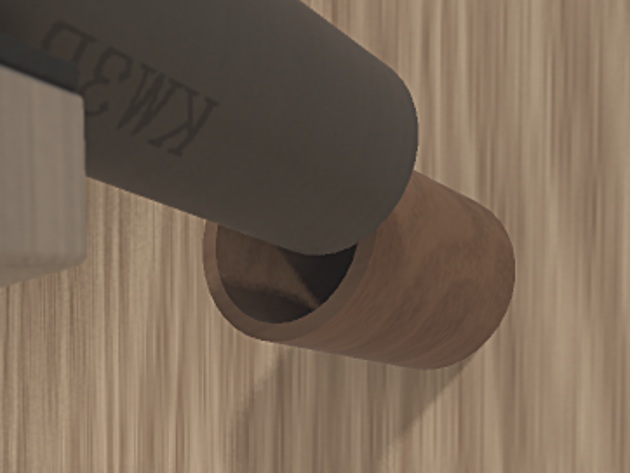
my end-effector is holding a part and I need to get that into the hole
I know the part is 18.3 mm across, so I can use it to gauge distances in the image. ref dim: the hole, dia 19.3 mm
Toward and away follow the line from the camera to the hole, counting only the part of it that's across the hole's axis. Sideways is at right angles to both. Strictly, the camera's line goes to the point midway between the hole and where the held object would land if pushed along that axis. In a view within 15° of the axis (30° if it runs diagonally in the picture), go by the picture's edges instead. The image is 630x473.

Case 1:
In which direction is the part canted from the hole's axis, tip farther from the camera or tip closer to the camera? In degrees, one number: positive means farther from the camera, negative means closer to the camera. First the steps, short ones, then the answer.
Tip at (330, 157)
30 mm back along its center line: (115, 43)
If it were straight, that would be at (101, 51)
The difference has a component of 10.6 px closer to the camera
At about 9.23 px/mm, that's 10.6 / 9.23 = 1.1 mm
Its back end leans asin(1.1 / 30) = 2° that way, so its tip points farther from the camera
Final answer: 2

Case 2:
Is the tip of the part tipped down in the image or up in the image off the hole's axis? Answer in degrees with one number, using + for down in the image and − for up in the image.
1

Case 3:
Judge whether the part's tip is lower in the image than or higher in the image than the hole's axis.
higher

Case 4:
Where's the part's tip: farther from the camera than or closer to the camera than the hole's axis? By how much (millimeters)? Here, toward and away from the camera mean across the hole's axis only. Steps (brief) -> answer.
Tip at (330, 157), hole at (283, 234)
Gap along the axis ≈ 8.1 mm
Pushed straight in, it lands at (374, 178)
Its miss has a component of 63.5 px closer to the camera
Scale that way ≈ 7.69 px/mm
Offset = 63.5 / 7.69 = 8.3 mm
Final answer: 8.3 mm closer

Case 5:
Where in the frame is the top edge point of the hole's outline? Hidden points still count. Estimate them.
(318, 145)

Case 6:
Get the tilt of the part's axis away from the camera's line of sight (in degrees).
35

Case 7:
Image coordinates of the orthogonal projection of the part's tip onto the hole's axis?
(237, 218)
